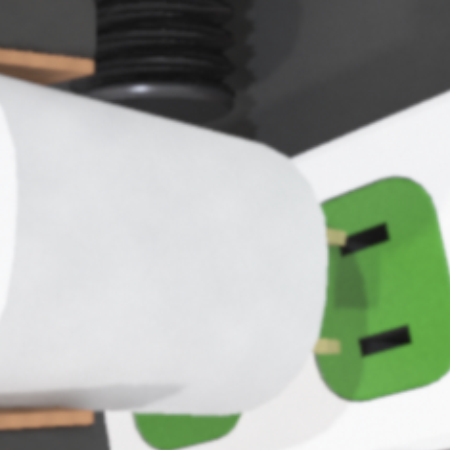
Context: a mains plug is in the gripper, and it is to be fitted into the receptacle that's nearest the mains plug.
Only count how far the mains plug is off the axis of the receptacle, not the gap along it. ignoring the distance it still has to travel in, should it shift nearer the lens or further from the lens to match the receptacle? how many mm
nearer the lens, 2 mm

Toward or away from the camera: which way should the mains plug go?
Toward the camera

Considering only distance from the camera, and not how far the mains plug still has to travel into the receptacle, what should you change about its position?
Move it closer to the camera

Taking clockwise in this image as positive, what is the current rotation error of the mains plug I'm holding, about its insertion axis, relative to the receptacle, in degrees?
+15°

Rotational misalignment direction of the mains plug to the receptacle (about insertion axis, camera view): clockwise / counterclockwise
clockwise

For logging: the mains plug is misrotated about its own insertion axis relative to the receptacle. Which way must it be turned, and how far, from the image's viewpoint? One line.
counterclockwise 15 degrees

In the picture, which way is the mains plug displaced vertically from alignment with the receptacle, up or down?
Down

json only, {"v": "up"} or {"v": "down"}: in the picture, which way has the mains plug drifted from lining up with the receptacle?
{"v": "down"}

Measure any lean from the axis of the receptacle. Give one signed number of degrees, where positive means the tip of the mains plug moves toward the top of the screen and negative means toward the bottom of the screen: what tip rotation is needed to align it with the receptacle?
2

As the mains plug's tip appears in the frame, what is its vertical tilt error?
Tip tilted down

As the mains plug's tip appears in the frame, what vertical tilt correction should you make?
Tip tilted up
